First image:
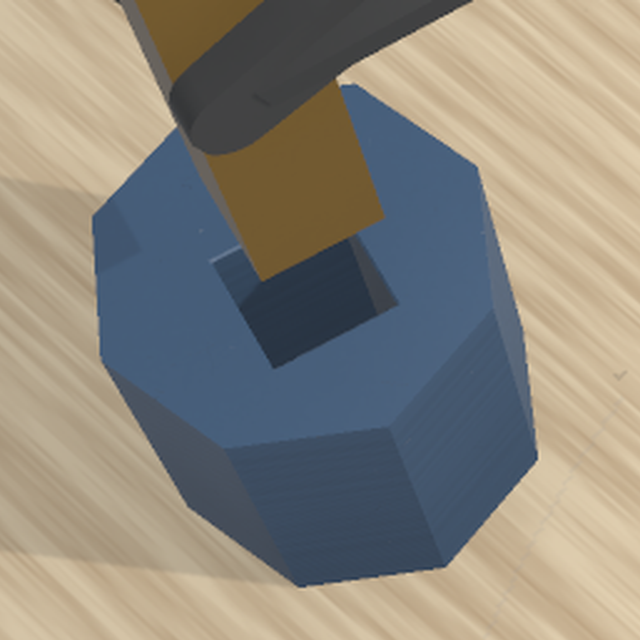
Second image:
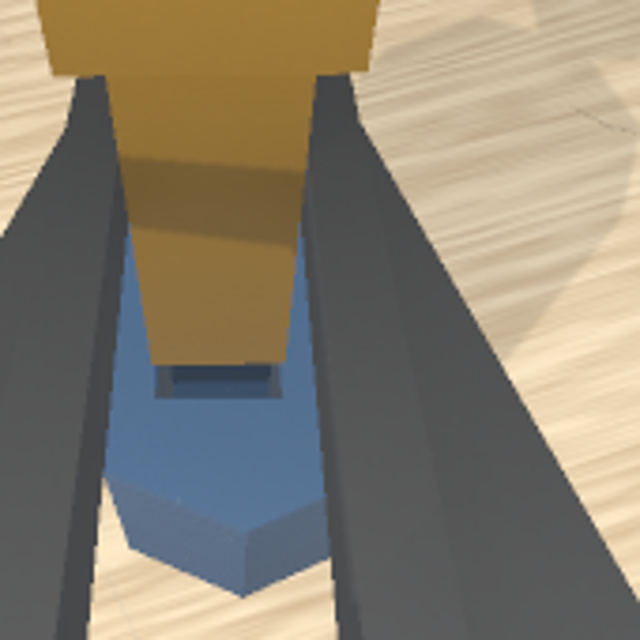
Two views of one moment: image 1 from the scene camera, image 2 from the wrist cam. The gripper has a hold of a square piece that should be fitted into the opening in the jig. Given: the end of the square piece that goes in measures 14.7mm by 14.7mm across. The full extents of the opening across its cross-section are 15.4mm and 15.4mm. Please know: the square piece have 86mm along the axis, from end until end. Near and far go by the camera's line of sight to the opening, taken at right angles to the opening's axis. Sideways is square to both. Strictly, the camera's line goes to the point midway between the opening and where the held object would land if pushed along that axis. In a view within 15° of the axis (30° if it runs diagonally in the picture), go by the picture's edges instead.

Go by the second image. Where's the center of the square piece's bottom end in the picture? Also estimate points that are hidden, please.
[218, 302]
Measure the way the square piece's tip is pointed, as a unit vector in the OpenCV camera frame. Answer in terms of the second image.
[0.00, 0.57, 0.82]
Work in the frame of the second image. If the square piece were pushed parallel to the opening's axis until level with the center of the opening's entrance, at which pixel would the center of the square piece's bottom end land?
[219, 355]
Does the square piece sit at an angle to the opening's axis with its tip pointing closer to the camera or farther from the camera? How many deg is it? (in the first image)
0°
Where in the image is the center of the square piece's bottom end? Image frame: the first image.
[292, 197]
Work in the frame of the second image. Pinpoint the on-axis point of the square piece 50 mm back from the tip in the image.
[212, 43]
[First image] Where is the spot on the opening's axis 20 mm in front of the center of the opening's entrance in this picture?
[265, 191]
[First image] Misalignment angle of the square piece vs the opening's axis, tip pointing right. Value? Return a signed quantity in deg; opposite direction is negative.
0
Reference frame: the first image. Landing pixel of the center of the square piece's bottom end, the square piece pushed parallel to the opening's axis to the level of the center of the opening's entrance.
[322, 272]
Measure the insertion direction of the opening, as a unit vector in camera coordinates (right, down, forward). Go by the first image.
[0.01, 0.32, 0.95]
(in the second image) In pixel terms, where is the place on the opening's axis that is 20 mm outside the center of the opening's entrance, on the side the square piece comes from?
[217, 269]
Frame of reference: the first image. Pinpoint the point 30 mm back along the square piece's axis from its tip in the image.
[228, 39]
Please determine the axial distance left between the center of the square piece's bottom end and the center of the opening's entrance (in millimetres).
16.6 mm
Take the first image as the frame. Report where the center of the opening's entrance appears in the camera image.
[303, 282]
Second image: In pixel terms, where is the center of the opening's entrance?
[219, 336]
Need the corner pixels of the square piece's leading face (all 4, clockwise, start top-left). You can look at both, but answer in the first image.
[199, 176], [322, 114], [385, 218], [261, 281]
